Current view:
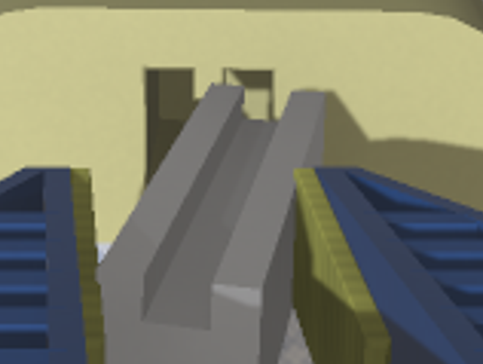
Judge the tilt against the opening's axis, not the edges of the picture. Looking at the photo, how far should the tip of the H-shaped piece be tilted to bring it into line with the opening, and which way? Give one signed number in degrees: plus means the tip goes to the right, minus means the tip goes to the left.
-7°
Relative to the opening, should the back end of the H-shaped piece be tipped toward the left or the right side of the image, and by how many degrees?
Toward the right side, 7 degrees
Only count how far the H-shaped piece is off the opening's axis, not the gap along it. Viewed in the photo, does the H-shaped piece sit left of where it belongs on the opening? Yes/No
No
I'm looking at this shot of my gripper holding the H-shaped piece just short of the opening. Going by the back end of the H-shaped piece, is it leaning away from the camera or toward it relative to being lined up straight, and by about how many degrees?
Toward the camera, 4°
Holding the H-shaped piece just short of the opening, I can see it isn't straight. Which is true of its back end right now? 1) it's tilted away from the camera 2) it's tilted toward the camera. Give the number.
2
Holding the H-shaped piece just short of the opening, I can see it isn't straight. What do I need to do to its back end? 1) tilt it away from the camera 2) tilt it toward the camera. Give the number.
1
